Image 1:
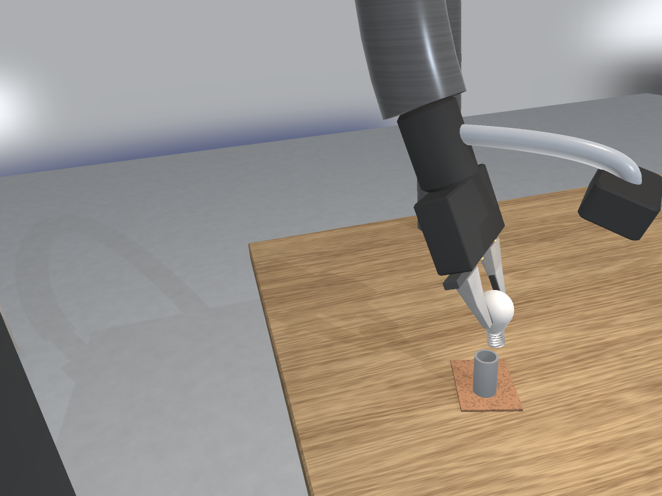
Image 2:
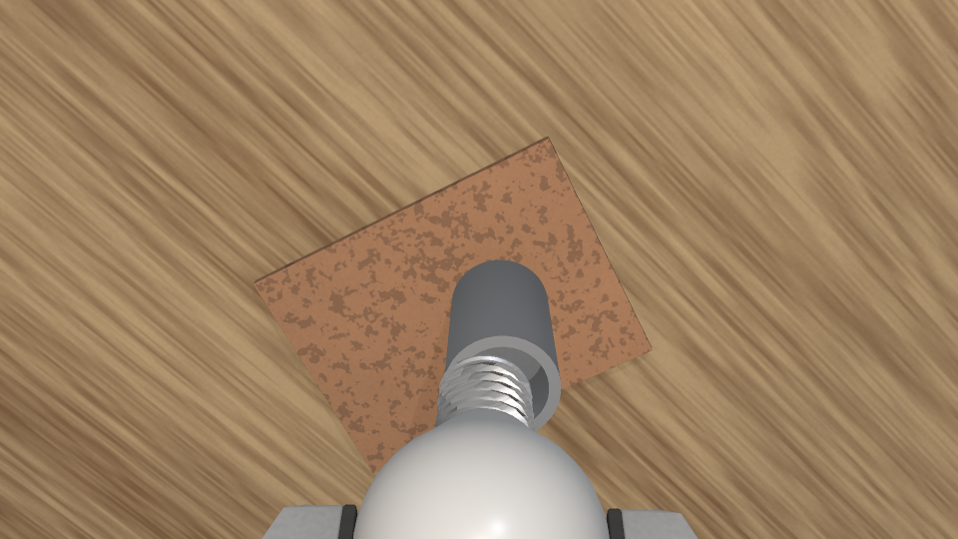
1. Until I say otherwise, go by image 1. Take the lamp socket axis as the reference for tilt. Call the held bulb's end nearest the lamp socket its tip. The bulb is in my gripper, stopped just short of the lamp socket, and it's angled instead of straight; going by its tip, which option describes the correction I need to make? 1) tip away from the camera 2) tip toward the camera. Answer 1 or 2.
1

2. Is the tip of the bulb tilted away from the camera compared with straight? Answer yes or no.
no

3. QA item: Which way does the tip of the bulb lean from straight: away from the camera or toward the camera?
The tip leans 2° toward the camera.

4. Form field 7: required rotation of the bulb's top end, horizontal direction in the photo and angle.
Right, 6°

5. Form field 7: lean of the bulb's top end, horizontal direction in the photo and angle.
Left, 6°

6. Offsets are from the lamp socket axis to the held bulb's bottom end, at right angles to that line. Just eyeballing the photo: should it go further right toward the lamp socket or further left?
It should go further left.

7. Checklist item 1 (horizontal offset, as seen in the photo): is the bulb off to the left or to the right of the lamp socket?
Right
